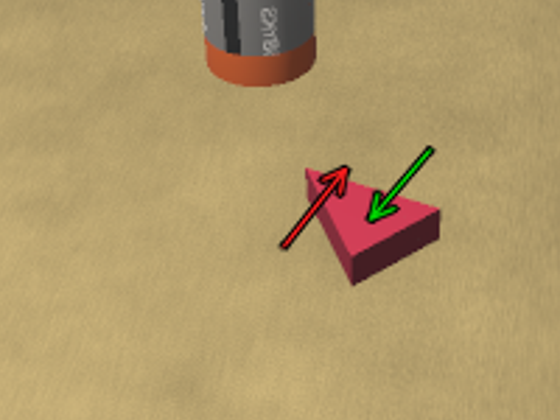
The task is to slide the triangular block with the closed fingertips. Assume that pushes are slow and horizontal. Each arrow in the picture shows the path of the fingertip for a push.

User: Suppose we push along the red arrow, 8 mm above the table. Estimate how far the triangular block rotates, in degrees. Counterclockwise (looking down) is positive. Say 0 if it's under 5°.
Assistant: -31

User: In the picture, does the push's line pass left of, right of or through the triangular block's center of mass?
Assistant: Left of it

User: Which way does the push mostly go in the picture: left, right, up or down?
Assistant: up

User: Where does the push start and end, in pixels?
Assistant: From (284, 246) to (345, 169)
